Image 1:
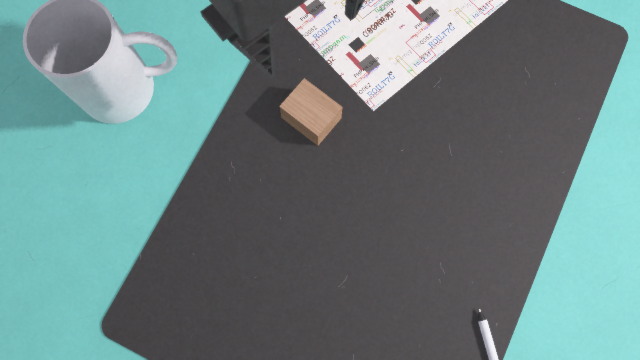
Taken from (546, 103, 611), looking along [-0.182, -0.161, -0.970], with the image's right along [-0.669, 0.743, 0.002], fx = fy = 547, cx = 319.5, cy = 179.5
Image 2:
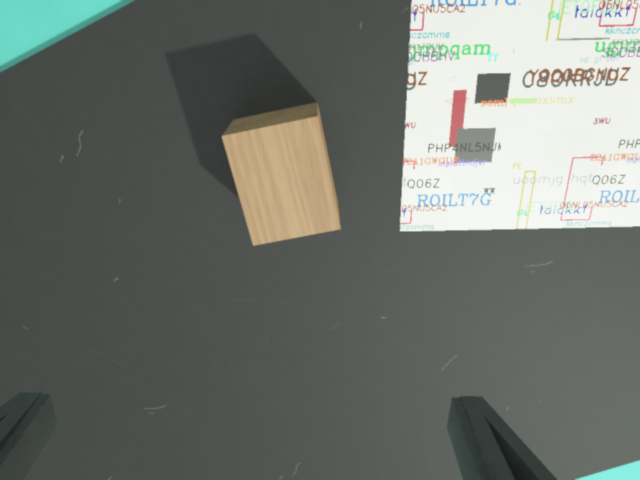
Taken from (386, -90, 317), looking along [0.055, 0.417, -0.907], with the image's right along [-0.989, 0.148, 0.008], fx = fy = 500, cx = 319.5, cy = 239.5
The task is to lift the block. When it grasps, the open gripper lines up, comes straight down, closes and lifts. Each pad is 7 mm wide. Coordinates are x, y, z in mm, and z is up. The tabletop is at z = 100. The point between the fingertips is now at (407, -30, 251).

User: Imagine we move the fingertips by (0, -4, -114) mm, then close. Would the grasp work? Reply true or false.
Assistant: false

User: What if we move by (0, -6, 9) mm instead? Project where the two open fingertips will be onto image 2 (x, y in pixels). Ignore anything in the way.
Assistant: (13, 423) and (461, 426)

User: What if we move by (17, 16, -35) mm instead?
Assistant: (80, 362) and (352, 365)
